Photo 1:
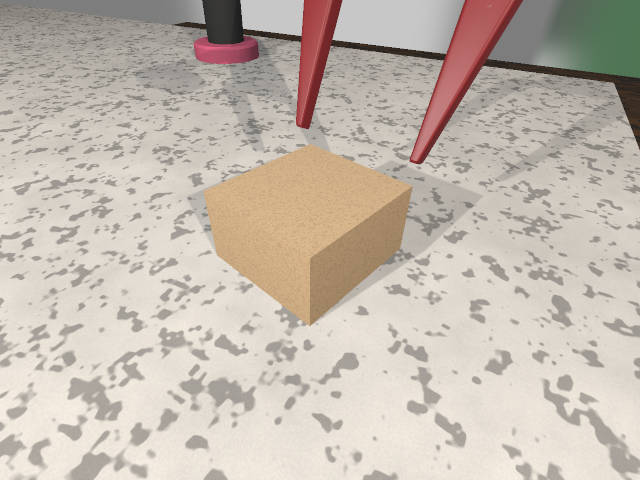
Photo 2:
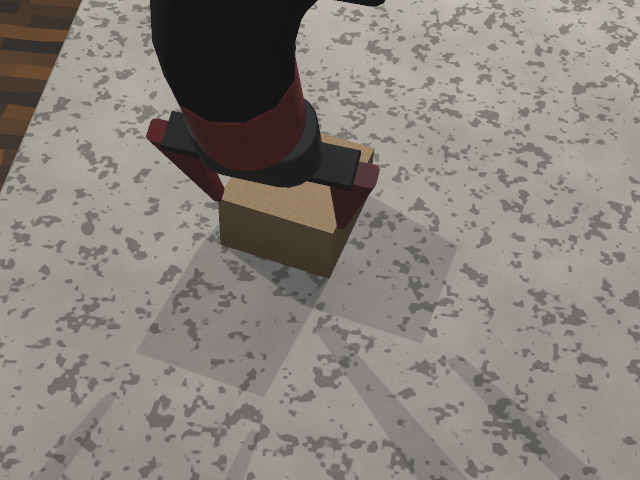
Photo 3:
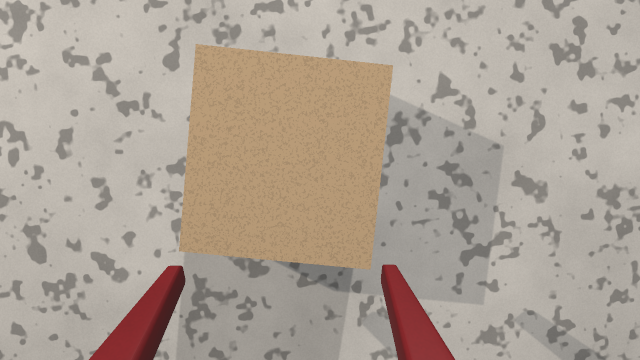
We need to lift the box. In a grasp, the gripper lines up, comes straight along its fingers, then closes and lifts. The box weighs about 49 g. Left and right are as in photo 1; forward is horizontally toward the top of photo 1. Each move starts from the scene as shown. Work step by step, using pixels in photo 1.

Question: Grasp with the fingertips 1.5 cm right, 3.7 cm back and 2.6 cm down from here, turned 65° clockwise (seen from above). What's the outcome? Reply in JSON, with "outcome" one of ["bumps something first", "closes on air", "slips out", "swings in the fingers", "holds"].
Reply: Open fingertips: (382, 272) and (390, 192)
Their height above the table: 2.3 cm
Way in: clear.
The fingers overlap it by 1.9 cm from their tips.
They meet a corner or a slope.
That's too steep for friction to hold.
Answer: {"outcome": "slips out"}

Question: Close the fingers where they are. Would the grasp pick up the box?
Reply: Open fingertips: (305, 128) and (411, 162)
Their height above the table: 4.9 cm
Way in: clear.
Between the pads: nothing. They close 0.8 cm short of it.
Answer: No

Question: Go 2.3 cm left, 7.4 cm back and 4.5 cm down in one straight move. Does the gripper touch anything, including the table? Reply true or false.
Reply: Path of the gripper's tip: (354, 144) to (305, 310)
Height above the table: 4.9 cm to 0.4 cm
After 1.6 cm, a finger hits the box at (296, 151).
Answer: true
